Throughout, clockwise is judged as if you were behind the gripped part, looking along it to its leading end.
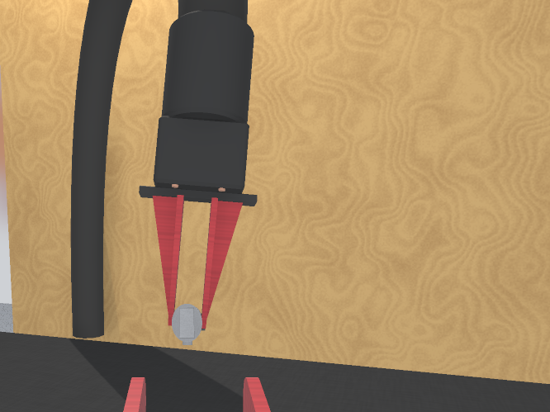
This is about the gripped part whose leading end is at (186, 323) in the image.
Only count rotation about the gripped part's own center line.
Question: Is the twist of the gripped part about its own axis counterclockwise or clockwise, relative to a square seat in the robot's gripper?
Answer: clockwise

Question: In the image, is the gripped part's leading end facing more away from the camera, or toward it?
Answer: toward
